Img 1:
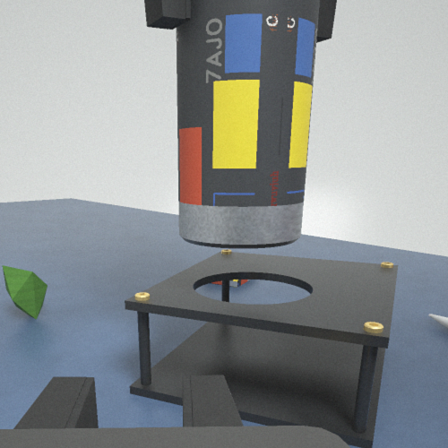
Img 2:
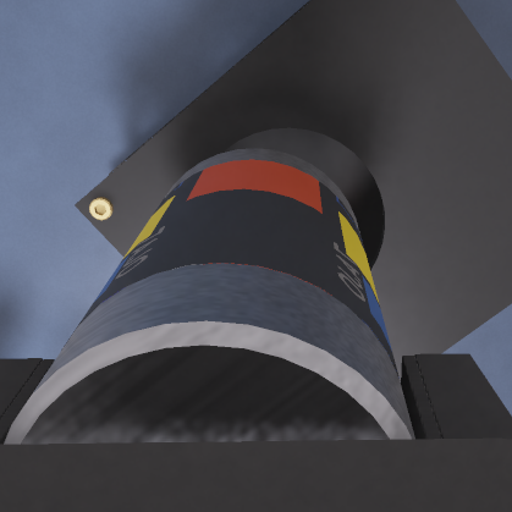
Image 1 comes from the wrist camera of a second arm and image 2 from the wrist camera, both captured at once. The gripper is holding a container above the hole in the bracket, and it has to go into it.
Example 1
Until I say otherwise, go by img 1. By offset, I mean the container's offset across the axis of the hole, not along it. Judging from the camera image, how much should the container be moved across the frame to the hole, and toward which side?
6.7 mm toward the right
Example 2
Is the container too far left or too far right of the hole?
left
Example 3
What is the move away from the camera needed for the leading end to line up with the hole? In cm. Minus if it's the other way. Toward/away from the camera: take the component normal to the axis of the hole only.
0.42
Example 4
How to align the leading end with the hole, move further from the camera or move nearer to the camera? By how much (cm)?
0.42 cm further
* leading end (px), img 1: (239, 238)
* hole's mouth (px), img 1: (252, 286)
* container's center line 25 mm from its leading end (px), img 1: (240, 179)
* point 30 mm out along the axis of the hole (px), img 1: (254, 221)
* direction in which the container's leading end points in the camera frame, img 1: [0.01, 0.94, 0.35]
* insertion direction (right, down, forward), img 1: [0.01, 0.94, 0.35]
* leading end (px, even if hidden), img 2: (256, 249)
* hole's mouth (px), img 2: (288, 225)
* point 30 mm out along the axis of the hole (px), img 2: (287, 259)
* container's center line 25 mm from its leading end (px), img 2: (251, 284)
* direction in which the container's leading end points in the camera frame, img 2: [-0.02, -0.33, 0.94]
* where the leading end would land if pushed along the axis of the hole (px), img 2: (260, 224)
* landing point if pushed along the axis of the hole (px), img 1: (237, 288)
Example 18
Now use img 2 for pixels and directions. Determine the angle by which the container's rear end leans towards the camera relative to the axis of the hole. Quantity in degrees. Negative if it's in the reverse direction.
0
